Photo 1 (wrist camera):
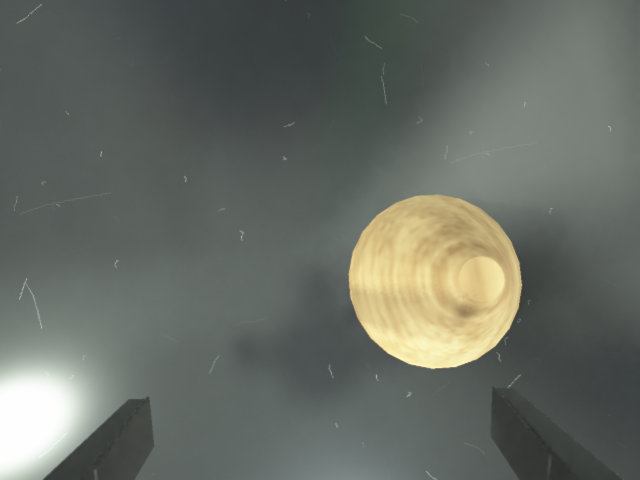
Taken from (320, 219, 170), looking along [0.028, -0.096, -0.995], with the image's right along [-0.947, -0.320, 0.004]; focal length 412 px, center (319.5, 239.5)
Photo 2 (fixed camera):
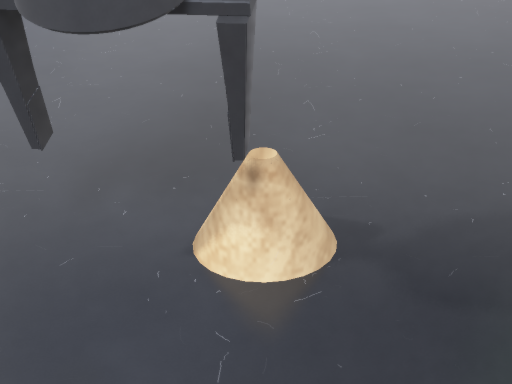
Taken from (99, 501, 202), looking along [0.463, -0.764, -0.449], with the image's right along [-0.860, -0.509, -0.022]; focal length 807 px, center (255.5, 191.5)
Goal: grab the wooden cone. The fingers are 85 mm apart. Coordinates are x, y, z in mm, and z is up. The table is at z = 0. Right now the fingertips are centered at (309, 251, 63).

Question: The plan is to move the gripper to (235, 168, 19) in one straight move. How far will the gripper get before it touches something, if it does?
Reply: About 89 mm
